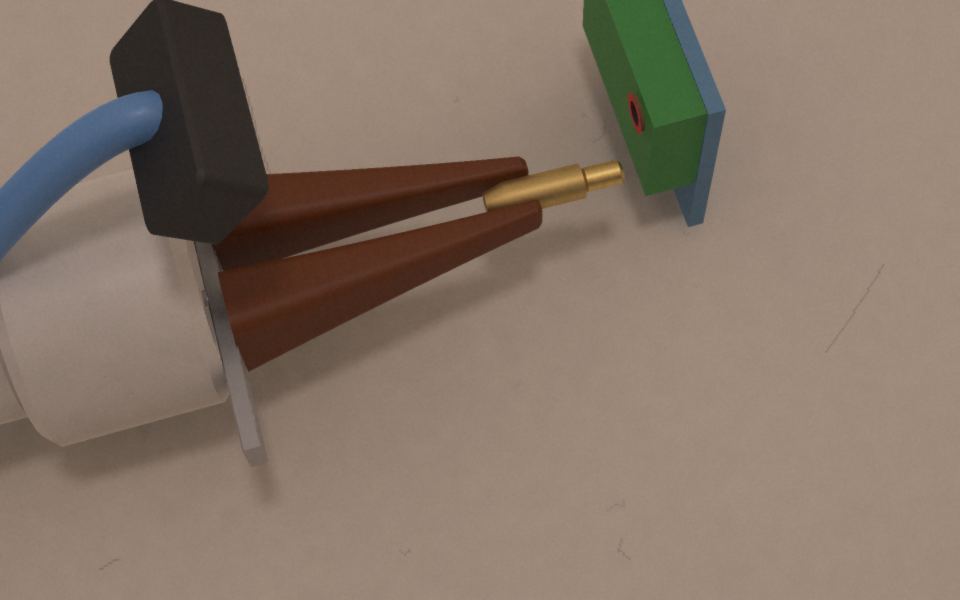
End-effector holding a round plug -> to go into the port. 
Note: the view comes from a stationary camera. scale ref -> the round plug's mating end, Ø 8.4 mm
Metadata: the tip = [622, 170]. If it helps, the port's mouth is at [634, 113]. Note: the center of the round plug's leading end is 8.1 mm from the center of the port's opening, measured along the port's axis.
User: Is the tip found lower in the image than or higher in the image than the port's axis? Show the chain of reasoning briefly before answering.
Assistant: Tip at [622, 170], port at [634, 113]
Gap along the axis ≈ 8.1 mm
Pushed straight in, it lands at [645, 164]
Its miss has a component of 52.1 px toward the bottom of the picture
Scale that way ≈ 3.01 px/mm
Offset = 52.1 / 3.01 = 17.3 mm
So: Lower
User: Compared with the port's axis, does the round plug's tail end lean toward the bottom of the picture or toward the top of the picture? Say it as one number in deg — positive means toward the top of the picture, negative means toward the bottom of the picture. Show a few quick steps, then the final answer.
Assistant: Tip at [622, 170]
30 mm back along its center line: [535, 192]
If it were straight, that would be at [535, 194]
The difference has a component of 2.0 px toward the top of the picture
At about 3.01 px/mm, that's 2.0 / 3.01 = 0.7 mm
Its tail end leans asin(0.7 / 30) = 1° that way, so its tip points toward the bottom of the picture
So: 1
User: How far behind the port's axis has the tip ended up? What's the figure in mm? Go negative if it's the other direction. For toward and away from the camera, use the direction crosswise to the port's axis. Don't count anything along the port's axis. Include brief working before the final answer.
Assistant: Tip at [622, 170], port at [634, 113]
Gap along the axis ≈ 8.1 mm
Pushed straight in, it lands at [645, 164]
Its miss has a component of 2.5 px away from the viewer
Scale that way ≈ 0.61 px/mm
Offset = 2.5 / 0.61 = 4.1 mm
So: 4.1
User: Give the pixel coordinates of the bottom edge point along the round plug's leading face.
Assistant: [624, 179]
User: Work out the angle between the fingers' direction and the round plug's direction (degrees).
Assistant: 1°
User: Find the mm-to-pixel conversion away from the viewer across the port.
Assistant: 0.6
